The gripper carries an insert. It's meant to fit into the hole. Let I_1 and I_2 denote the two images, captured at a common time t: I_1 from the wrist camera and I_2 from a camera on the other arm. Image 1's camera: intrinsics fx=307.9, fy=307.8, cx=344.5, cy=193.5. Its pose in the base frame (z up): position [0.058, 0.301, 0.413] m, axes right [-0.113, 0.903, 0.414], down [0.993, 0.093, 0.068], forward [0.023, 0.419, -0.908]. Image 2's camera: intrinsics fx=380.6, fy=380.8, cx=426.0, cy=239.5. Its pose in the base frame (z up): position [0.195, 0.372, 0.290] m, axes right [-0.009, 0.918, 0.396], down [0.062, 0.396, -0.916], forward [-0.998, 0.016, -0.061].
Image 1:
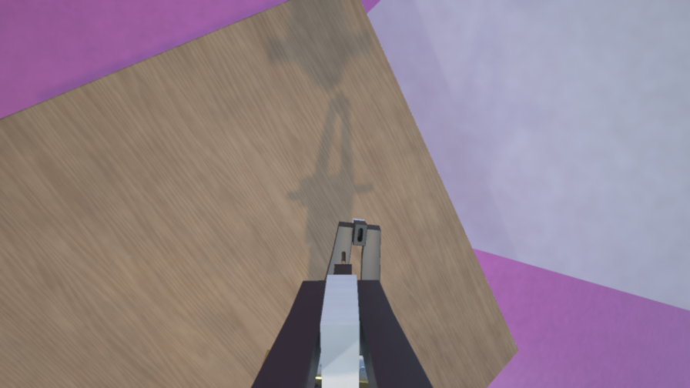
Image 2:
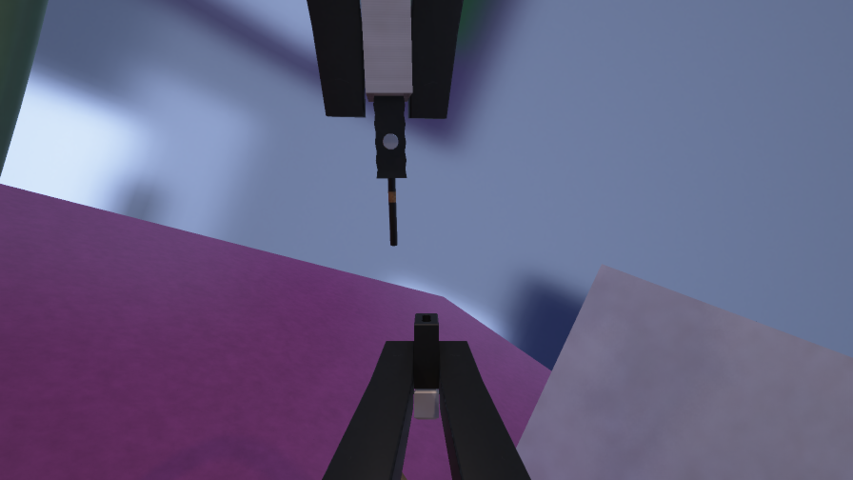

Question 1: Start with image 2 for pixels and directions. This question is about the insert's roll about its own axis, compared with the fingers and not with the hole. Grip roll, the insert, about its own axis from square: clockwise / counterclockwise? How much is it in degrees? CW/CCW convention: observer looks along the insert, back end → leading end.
0°

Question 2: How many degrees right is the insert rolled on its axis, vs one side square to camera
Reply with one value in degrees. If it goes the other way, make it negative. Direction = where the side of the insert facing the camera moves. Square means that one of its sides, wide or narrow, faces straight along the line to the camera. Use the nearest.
1

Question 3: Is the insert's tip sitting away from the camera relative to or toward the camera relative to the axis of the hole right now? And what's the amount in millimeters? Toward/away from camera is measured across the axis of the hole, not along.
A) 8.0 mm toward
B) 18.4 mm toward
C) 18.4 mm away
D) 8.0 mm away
A

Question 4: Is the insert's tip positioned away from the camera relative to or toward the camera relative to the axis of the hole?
toward

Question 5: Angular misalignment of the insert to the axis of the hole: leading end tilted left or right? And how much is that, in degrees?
right, 1°

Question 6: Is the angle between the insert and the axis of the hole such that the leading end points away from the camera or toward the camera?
away

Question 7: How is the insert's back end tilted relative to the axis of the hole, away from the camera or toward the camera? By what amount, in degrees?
toward, 11°
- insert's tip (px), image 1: (343, 257)
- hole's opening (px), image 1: (360, 234)
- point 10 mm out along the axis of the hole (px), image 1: (361, 238)
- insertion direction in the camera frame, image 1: [-0.02, -0.03, 1.00]
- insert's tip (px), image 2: (393, 242)
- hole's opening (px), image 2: (426, 318)
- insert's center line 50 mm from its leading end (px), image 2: (386, 40)
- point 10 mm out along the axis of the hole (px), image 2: (426, 284)
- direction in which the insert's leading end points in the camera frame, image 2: [0.01, 0.97, 0.25]
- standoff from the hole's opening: 23.0 mm
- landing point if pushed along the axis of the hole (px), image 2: (394, 326)
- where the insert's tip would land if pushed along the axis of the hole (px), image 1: (342, 248)

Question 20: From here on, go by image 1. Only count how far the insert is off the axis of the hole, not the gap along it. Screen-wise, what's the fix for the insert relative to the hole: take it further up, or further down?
Take it further up on the screen.

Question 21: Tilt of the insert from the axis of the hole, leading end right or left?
right
